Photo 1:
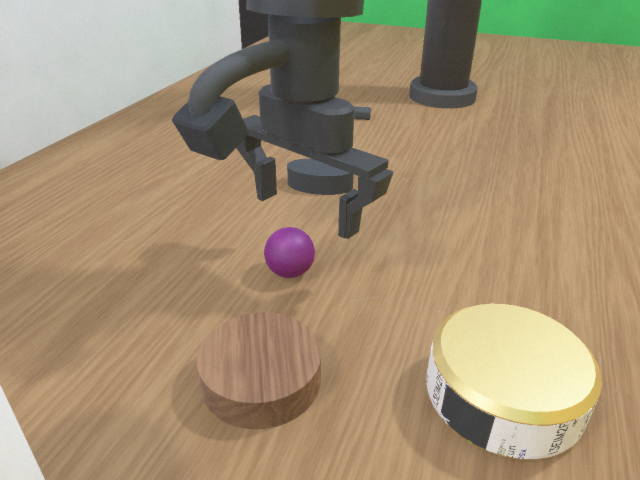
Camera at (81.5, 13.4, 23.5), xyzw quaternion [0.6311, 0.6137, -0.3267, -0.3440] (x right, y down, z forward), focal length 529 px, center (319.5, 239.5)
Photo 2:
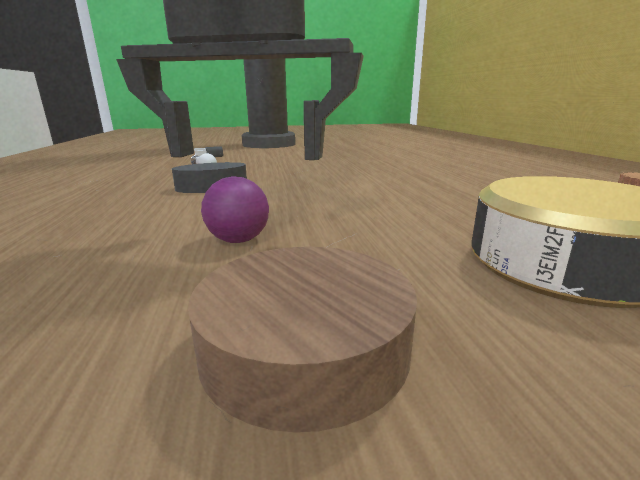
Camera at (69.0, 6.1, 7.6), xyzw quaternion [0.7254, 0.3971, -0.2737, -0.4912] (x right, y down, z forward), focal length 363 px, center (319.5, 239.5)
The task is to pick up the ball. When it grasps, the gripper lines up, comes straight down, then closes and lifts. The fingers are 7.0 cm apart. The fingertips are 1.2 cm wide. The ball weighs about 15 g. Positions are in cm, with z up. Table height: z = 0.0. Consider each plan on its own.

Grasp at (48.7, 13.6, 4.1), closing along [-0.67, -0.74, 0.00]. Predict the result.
The fingers miss it, and close on air.

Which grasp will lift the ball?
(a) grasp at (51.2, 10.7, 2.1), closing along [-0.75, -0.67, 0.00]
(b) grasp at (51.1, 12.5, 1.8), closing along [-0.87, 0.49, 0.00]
(b)

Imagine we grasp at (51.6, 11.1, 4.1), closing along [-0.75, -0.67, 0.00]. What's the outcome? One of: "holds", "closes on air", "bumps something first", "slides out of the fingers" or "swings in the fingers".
closes on air

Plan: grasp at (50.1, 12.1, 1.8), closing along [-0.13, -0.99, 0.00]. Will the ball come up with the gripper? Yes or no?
Yes

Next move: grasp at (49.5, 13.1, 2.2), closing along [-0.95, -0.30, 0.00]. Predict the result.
It's held firmly, and lifts cleanly.

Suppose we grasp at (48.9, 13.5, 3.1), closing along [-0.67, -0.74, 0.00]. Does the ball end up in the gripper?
No.

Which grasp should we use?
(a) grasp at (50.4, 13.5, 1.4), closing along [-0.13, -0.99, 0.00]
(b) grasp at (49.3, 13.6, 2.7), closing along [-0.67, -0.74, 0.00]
(a)
